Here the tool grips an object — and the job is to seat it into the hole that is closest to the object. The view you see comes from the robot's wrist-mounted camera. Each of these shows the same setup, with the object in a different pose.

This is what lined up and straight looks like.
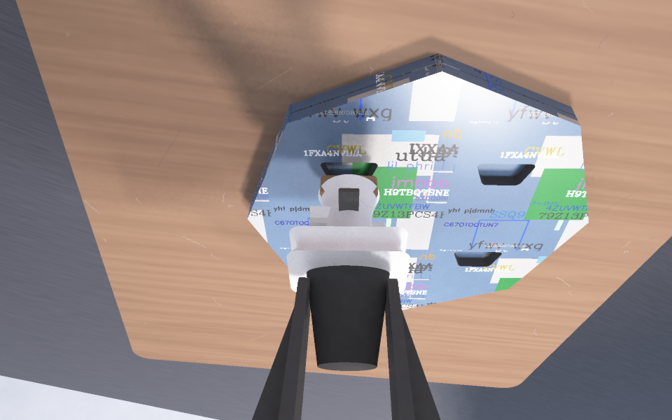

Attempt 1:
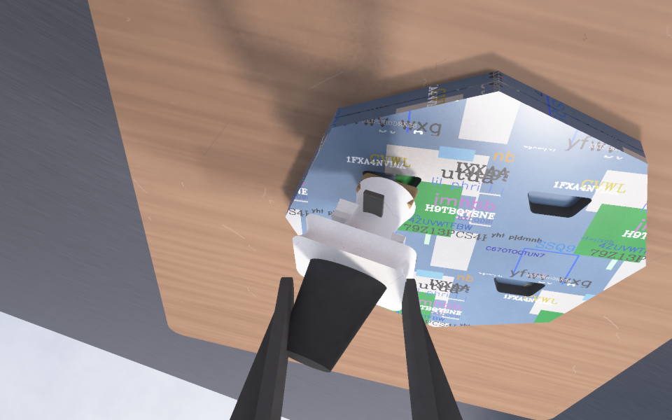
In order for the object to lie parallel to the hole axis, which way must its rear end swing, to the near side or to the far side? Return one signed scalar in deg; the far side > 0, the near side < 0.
-2

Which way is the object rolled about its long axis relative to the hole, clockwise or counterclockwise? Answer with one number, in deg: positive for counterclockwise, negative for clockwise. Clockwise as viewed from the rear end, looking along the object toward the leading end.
0

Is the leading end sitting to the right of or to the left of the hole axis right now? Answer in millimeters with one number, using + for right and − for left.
0

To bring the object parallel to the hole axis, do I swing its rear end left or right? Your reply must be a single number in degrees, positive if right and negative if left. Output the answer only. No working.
13

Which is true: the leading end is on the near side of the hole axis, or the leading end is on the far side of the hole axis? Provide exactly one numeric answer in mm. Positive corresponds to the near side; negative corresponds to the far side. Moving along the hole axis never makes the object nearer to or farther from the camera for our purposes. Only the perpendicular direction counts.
0

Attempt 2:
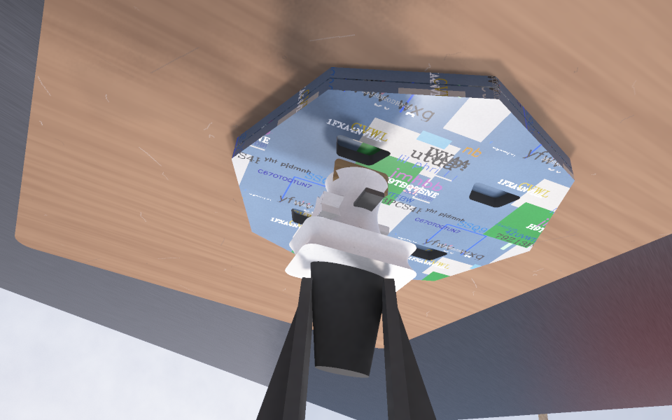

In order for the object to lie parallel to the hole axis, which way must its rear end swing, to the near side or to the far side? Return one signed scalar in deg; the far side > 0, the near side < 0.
0

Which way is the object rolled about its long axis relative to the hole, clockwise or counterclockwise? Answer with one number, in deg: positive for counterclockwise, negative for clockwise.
0

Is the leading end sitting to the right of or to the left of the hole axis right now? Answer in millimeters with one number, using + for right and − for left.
0

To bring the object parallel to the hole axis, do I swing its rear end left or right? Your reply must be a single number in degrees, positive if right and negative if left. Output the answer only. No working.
0

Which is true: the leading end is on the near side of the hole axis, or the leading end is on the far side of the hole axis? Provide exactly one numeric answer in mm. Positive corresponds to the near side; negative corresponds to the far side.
0

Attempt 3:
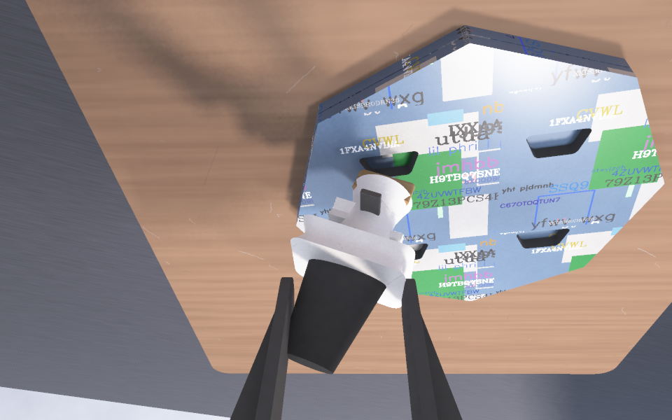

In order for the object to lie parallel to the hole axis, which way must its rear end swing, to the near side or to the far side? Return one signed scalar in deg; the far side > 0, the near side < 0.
-2

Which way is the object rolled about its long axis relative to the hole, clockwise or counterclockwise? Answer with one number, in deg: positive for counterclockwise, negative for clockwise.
-11

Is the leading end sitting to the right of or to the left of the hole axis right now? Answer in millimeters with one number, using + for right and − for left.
-1

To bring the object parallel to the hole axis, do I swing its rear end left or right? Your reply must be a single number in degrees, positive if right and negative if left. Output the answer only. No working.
21

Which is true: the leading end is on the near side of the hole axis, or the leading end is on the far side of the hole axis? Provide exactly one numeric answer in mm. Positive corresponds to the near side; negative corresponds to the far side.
-4

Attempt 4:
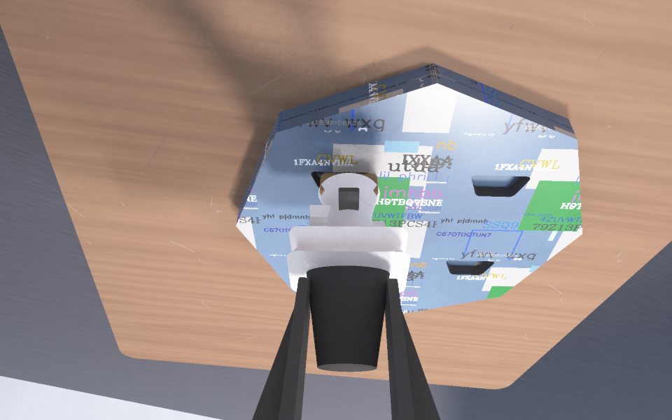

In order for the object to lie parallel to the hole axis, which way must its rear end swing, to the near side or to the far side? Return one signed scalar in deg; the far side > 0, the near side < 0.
0

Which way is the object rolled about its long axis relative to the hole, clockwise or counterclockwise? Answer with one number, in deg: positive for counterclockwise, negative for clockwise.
1

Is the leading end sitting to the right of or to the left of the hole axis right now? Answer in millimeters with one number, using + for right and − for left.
3

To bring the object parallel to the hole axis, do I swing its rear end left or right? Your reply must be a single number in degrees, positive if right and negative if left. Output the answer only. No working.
0

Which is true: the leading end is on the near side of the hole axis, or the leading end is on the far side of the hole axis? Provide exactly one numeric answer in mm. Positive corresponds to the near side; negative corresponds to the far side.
0

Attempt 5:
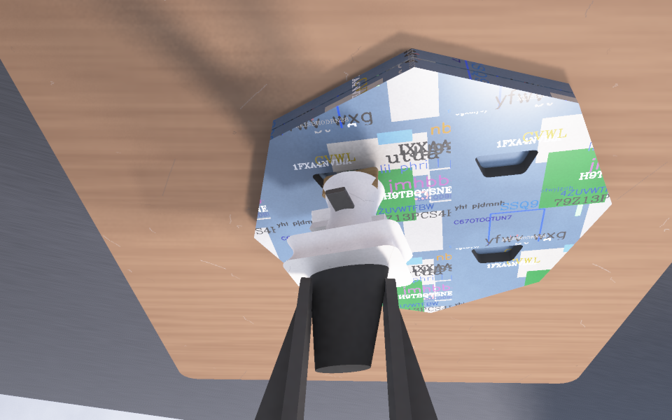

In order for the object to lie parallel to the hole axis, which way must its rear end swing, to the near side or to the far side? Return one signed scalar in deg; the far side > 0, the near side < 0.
-3

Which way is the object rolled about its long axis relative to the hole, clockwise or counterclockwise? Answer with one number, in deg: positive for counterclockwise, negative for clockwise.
11

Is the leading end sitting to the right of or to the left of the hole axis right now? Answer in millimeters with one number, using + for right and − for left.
4

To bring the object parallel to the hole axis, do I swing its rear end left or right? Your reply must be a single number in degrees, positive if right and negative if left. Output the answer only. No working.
3

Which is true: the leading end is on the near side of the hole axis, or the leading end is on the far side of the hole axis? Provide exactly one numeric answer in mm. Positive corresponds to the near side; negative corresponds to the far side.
2

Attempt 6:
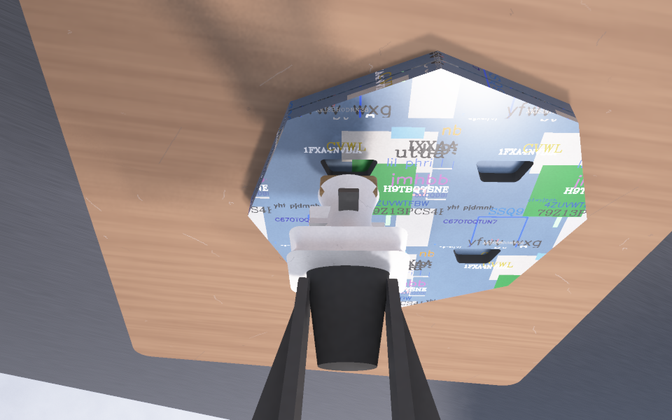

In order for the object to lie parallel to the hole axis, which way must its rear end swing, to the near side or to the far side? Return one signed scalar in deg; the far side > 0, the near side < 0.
0

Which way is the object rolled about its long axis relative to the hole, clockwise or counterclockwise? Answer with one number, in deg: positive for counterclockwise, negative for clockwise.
0

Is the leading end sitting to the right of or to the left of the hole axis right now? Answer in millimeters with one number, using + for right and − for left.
0

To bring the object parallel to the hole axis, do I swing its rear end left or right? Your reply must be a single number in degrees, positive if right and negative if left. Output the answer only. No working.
0

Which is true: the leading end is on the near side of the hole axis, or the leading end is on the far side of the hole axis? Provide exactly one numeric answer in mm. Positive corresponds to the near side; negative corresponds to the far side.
0

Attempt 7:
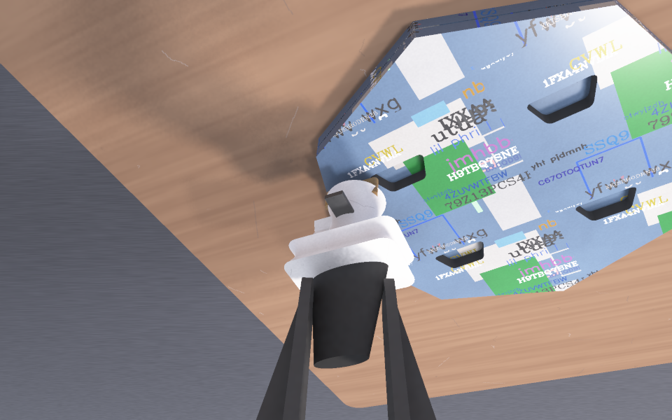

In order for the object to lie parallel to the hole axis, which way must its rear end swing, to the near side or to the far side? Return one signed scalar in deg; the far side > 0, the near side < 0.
3

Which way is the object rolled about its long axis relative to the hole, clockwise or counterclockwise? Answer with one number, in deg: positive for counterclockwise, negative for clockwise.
-9

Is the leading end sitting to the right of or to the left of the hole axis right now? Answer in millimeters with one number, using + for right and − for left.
-17

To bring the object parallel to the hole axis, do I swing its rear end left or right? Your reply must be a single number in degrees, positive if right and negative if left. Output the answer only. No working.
2

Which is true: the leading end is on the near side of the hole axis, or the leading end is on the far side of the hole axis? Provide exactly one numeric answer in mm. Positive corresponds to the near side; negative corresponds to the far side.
-8
